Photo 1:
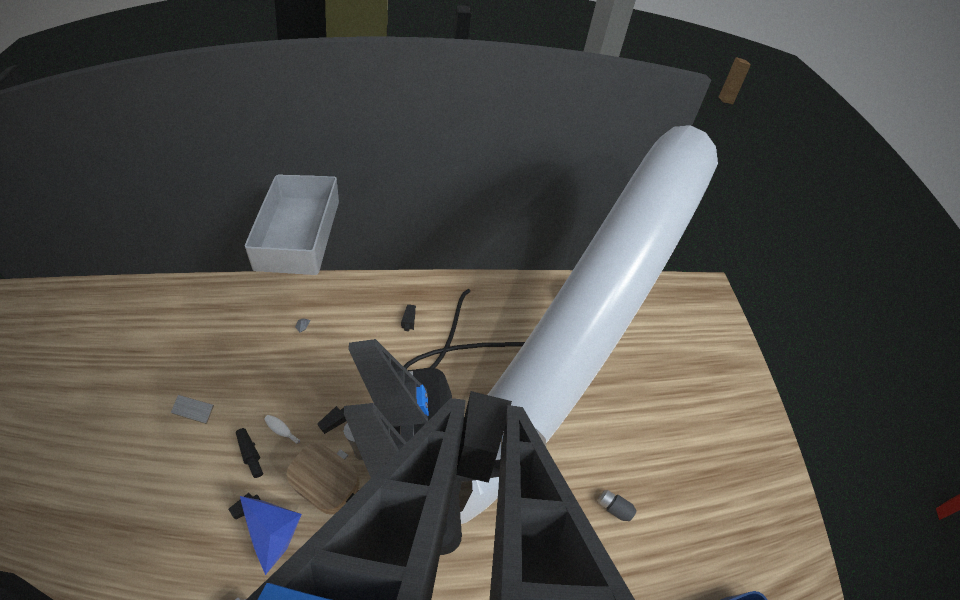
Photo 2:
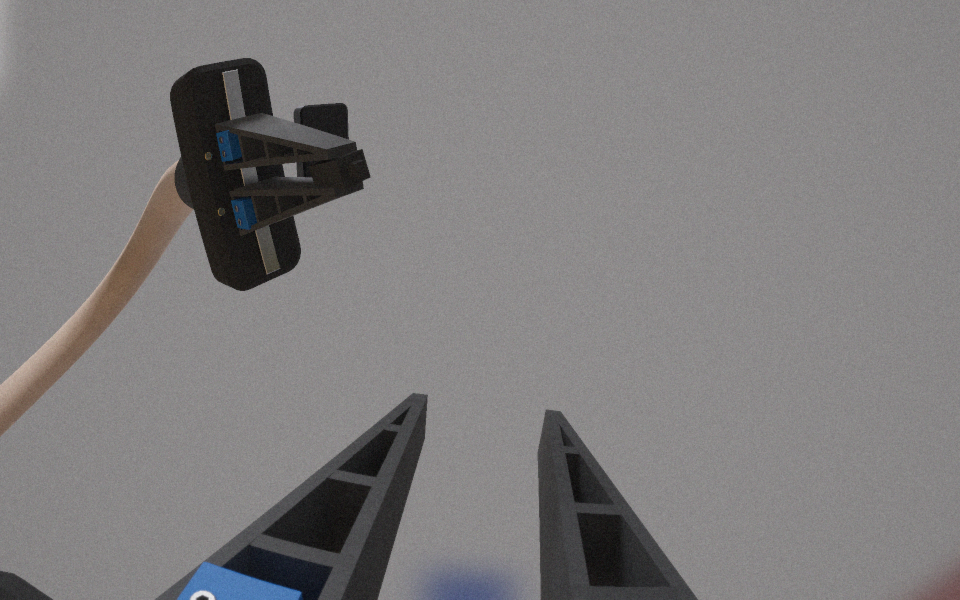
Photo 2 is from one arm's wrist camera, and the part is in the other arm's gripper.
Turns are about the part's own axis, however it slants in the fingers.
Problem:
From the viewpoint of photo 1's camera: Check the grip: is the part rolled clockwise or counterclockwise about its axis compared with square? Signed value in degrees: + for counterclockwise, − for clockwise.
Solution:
-7
